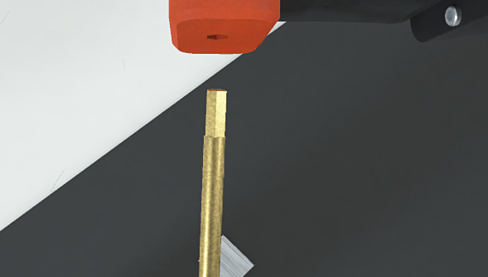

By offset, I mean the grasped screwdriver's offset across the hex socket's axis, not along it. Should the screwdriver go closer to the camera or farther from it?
Closer
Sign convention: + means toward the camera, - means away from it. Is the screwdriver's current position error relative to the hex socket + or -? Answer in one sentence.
The error is -.
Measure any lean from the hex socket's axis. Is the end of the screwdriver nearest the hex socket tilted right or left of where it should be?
right
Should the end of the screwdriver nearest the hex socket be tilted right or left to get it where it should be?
left
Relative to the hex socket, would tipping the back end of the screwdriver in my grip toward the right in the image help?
Yes
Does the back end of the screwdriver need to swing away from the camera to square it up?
No
